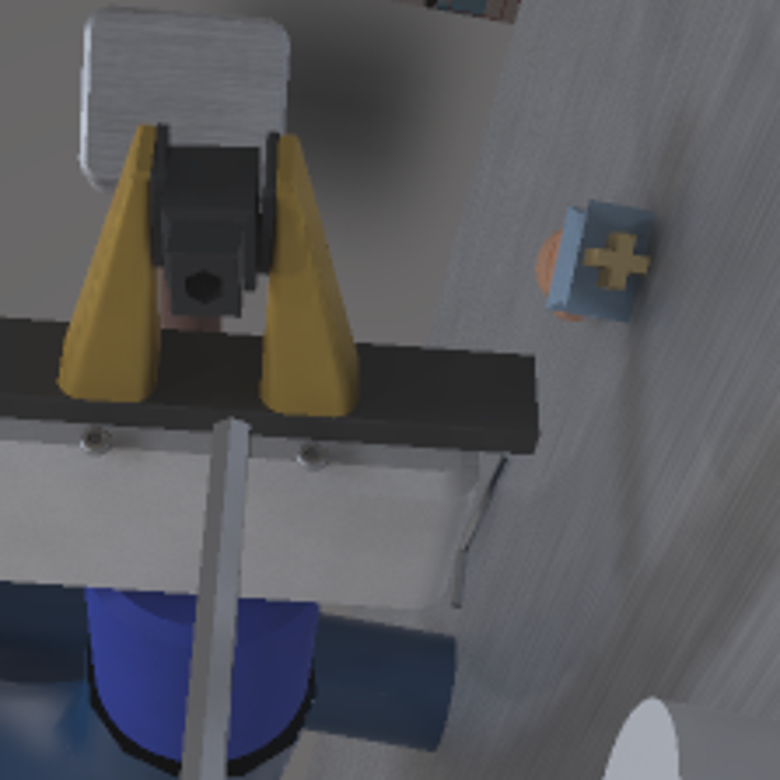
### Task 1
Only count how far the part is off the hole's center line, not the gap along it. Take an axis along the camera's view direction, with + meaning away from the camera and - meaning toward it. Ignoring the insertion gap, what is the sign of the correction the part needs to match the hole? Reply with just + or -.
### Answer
+
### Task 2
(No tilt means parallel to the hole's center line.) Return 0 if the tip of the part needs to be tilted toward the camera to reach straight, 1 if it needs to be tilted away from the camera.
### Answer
1
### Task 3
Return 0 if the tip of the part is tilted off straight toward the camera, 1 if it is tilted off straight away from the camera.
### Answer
0
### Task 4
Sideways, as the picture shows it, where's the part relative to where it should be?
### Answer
Too far right
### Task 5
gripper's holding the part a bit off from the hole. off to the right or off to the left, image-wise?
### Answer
to the right
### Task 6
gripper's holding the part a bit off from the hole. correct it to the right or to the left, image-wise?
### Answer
to the left
